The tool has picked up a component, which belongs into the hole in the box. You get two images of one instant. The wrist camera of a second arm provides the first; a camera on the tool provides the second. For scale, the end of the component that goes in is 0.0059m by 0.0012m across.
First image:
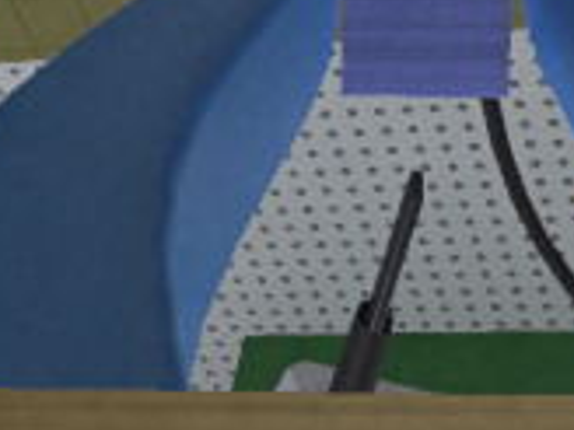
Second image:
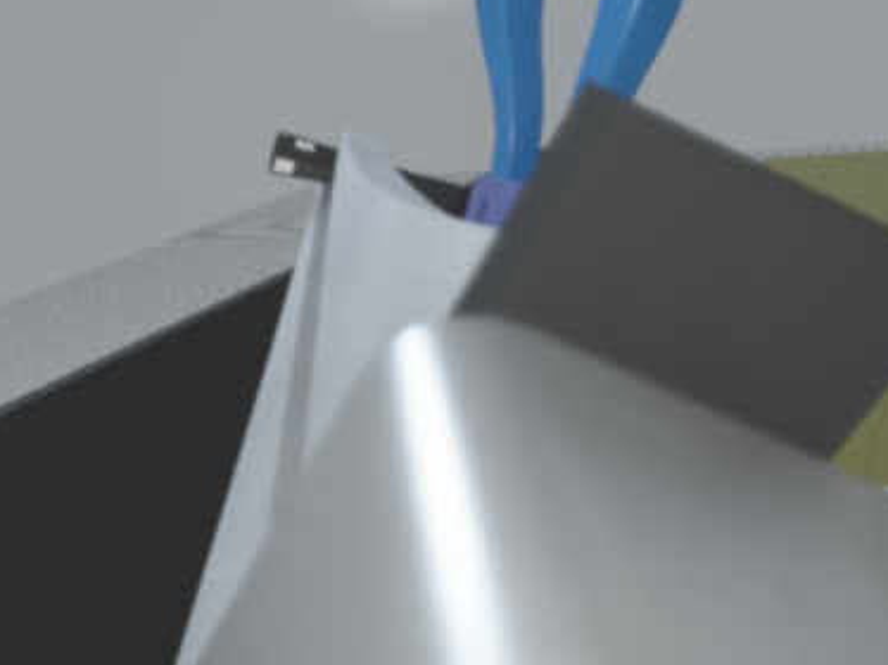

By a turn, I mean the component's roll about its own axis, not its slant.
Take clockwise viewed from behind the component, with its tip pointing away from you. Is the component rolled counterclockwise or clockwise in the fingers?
counterclockwise

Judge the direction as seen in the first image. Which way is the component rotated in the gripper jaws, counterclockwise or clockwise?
clockwise
